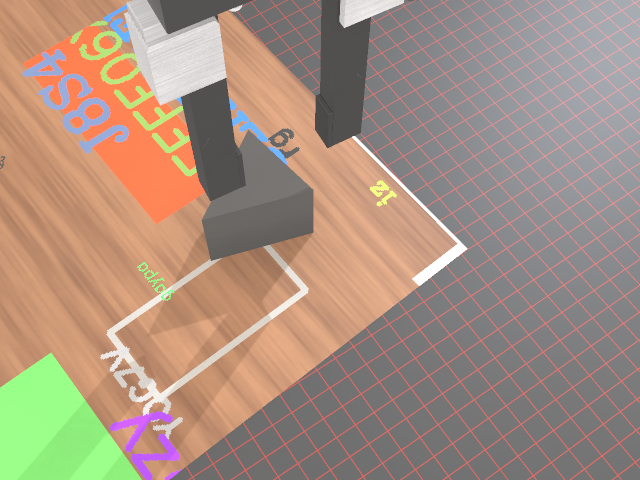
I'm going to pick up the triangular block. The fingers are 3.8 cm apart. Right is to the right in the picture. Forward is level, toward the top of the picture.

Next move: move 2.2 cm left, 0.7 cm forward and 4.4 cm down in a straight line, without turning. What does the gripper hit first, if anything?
The triangular block
